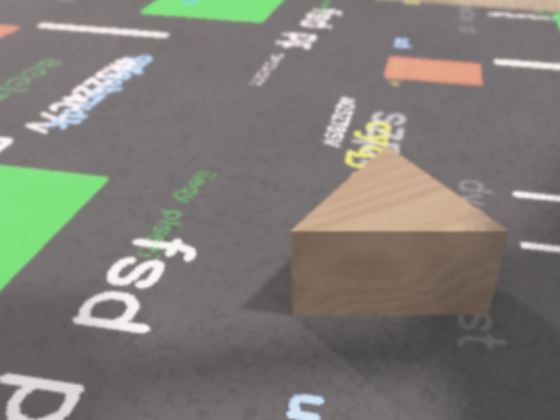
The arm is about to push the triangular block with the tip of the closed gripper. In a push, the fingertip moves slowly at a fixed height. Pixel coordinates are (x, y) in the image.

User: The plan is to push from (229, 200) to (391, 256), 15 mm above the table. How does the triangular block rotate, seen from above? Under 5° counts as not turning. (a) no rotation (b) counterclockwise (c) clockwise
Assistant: b
